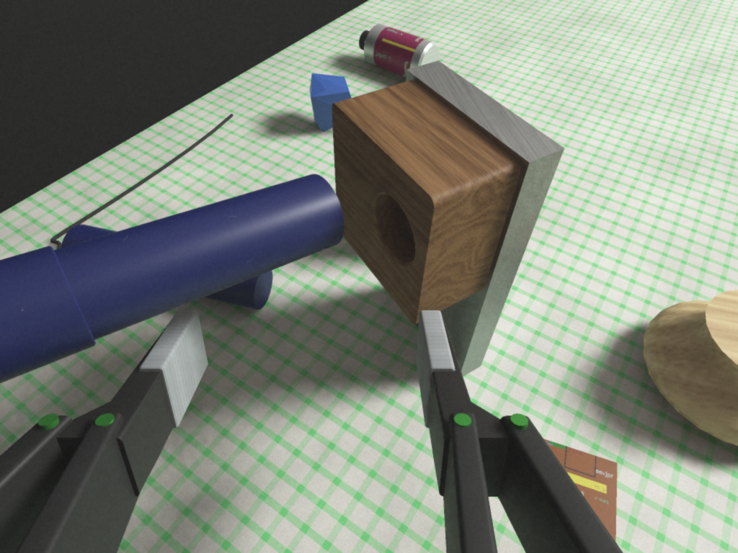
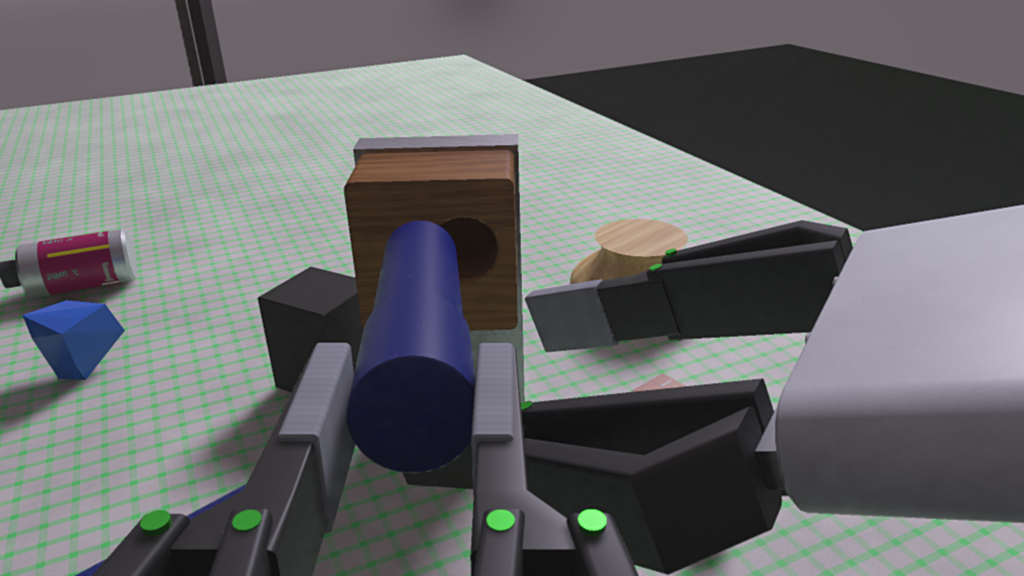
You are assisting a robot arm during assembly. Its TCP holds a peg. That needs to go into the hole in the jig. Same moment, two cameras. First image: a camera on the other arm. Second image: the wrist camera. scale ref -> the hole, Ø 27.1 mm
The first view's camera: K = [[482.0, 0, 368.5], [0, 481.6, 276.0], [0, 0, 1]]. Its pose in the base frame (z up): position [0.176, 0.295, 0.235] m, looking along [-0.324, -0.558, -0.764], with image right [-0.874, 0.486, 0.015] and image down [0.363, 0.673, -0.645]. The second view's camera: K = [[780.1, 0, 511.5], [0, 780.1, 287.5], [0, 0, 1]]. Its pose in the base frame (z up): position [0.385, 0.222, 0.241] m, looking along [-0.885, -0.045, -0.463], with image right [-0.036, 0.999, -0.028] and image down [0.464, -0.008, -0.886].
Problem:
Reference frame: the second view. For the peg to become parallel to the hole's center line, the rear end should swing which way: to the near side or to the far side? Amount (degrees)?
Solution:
9° to the far side
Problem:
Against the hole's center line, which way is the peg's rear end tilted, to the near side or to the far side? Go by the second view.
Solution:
Near side
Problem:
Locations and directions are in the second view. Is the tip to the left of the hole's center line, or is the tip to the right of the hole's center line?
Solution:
Left
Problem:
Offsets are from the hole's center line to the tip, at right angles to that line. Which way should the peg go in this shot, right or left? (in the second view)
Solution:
It should go right.
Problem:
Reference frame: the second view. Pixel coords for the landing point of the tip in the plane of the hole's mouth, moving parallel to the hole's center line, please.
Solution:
[426, 232]
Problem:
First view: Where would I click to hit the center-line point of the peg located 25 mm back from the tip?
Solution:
[259, 232]
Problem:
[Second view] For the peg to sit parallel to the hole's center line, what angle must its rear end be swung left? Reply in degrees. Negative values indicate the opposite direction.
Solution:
+4
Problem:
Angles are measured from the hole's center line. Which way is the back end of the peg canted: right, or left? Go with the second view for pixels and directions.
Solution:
It's canted right.
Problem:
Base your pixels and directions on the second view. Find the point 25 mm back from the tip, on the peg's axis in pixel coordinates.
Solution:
[419, 276]
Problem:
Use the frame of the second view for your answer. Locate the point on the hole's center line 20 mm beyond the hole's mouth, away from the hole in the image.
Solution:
[461, 272]
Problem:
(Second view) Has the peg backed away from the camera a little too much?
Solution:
No
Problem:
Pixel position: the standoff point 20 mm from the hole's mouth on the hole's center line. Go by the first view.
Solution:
[345, 249]
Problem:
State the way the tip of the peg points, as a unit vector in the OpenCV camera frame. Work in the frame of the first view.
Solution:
[0.79, -0.36, 0.50]
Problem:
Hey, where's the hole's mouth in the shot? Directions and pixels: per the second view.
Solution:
[464, 249]
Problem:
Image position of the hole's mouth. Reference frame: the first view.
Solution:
[392, 229]
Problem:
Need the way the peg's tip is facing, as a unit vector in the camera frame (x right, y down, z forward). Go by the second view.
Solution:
[-0.10, -0.33, 0.94]
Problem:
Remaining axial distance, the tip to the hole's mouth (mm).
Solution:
20.8 mm
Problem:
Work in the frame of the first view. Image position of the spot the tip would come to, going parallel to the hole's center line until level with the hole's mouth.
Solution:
[372, 191]
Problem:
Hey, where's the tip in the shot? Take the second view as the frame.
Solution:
[420, 255]
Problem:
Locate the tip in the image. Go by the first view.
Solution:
[322, 210]
